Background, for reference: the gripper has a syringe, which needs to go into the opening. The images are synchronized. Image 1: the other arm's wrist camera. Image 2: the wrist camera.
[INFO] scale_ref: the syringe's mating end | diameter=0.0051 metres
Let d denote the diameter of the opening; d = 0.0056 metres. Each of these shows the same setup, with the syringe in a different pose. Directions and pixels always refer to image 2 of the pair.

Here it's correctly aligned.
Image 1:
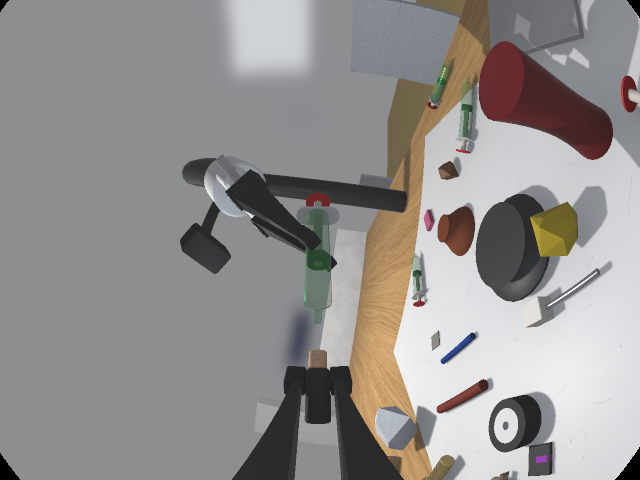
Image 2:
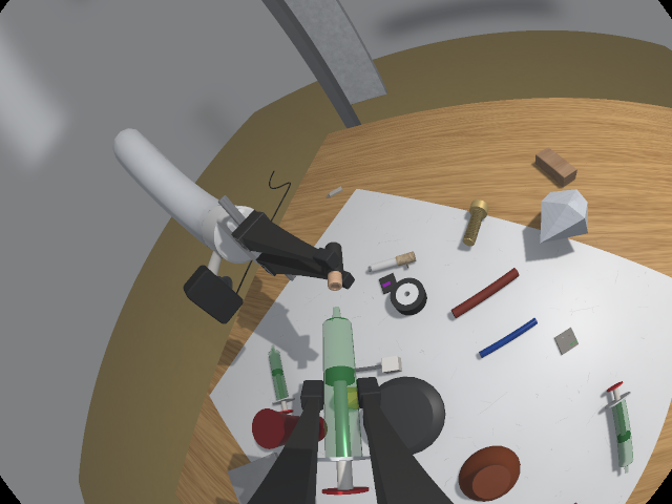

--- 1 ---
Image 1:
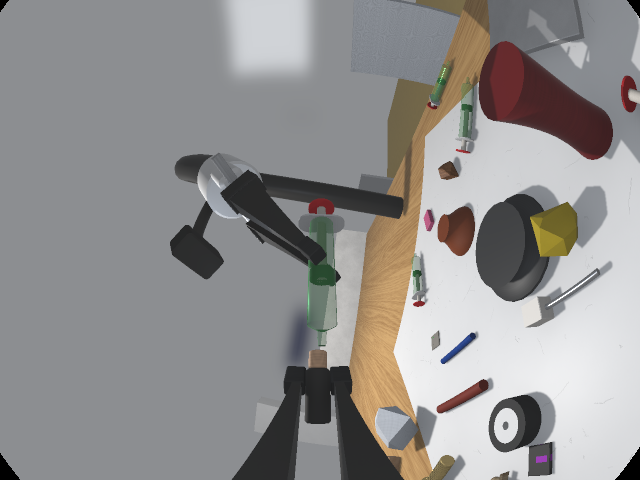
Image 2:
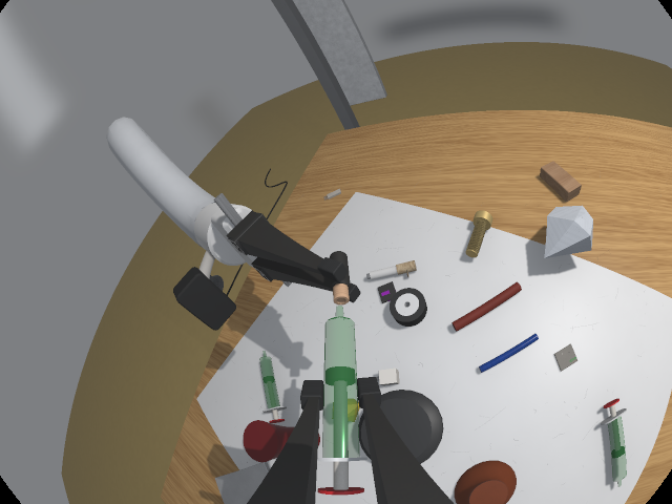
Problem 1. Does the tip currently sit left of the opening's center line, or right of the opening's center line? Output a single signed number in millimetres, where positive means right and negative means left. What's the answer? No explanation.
-1.2
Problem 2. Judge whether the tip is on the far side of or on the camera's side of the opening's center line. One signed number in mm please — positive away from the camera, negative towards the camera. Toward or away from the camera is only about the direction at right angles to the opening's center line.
2.8
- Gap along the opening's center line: 2.6 mm
